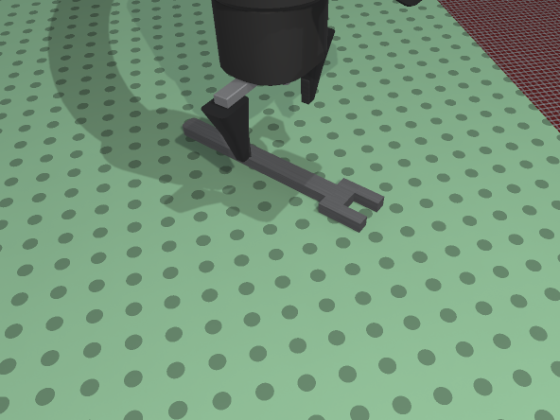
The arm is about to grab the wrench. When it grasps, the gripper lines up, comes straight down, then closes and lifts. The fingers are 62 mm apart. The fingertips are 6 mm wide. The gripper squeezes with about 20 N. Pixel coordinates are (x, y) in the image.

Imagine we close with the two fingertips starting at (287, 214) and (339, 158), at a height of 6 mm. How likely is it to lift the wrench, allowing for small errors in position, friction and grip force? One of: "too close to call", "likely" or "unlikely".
too close to call
